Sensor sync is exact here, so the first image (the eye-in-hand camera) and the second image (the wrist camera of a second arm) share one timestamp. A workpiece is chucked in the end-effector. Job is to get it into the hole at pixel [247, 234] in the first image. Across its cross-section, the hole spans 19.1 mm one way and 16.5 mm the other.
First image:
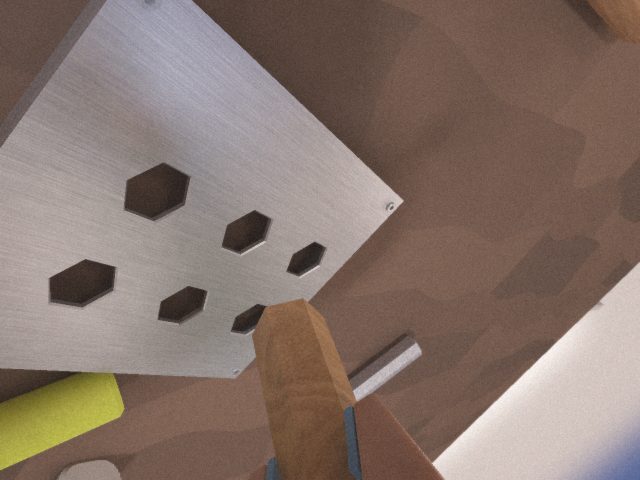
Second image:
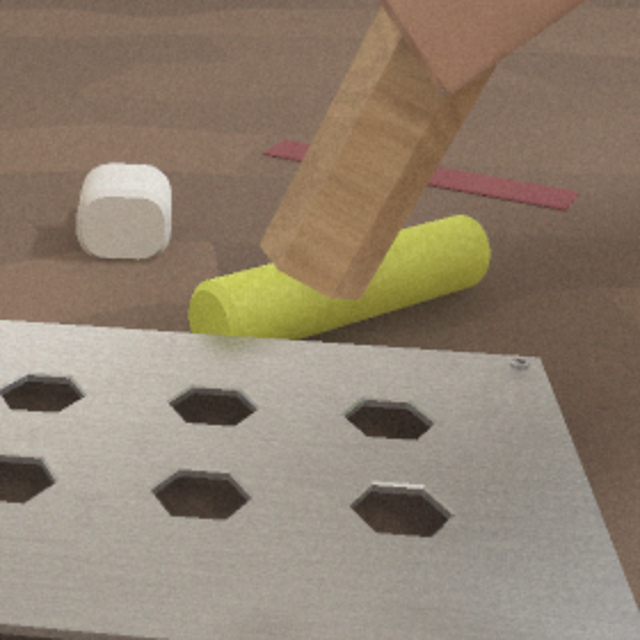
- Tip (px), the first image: (288, 326)
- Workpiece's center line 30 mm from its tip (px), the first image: (318, 428)
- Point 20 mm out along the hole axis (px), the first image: (277, 274)
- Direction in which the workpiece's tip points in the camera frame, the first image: [-0.26, -0.53, 0.81]
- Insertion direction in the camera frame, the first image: [-0.54, -0.63, 0.55]
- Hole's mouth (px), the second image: (201, 492)
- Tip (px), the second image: (309, 272)
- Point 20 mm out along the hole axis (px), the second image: (207, 397)
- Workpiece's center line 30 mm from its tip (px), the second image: (408, 92)
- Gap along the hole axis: 44 mm
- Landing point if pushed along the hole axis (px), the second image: (282, 498)
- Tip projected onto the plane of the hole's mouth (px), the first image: (215, 219)
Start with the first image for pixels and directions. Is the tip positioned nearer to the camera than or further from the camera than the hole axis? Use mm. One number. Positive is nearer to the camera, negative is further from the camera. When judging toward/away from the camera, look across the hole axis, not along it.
14
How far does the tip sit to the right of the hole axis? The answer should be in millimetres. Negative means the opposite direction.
-6
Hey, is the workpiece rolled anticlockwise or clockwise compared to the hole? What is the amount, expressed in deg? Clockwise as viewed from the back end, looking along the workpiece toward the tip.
Clockwise, 9°
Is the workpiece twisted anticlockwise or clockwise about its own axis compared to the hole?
Clockwise
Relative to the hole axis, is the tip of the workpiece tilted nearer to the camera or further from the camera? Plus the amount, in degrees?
Further, 19°
